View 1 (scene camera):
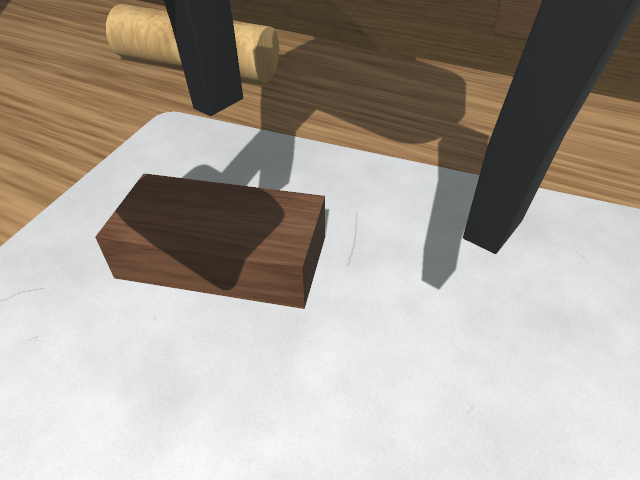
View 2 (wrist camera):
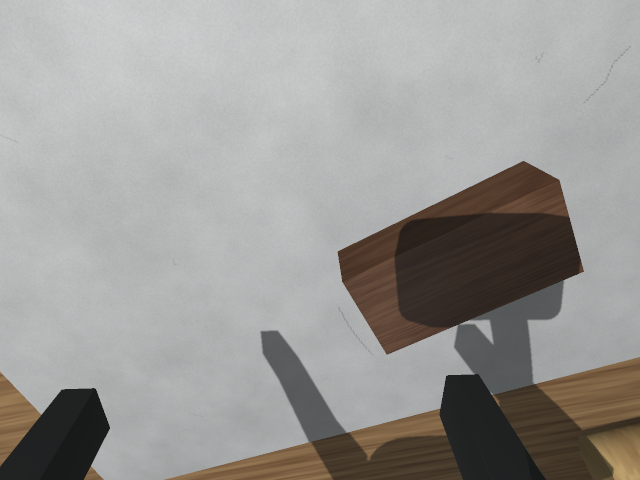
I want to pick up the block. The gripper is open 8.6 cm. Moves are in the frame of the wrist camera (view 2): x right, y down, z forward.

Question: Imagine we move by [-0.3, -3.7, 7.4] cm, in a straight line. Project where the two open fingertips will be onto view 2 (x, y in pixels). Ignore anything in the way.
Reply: [189, 253] and [384, 247]

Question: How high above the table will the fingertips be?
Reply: 1.5 cm

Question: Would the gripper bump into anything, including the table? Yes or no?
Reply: Yes

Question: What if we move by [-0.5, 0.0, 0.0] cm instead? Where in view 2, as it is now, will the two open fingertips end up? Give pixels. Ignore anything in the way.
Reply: [83, 409] and [422, 396]

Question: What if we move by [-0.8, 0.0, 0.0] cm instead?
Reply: [71, 409] and [411, 396]
